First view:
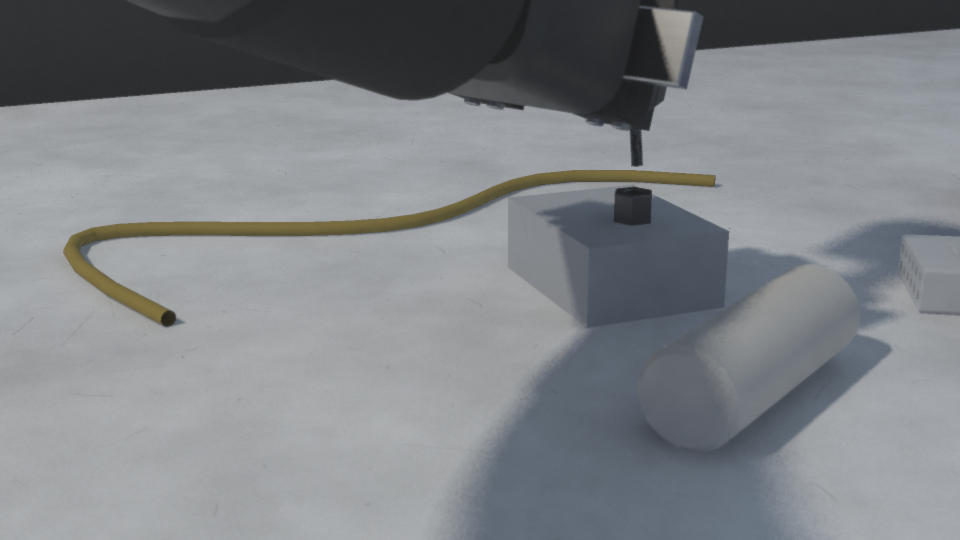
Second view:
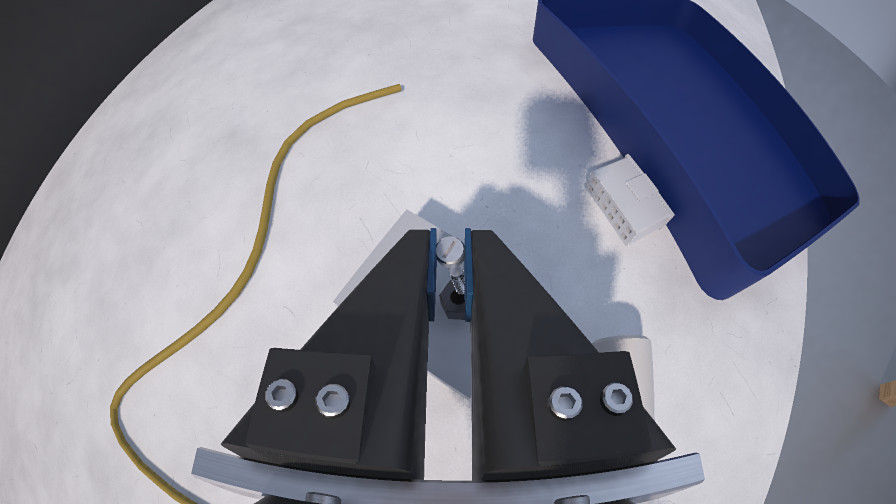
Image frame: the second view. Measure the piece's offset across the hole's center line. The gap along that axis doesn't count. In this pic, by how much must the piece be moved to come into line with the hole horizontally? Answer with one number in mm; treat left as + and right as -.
+1 mm
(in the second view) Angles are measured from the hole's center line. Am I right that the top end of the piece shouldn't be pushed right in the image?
No
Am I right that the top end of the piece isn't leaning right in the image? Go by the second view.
Yes
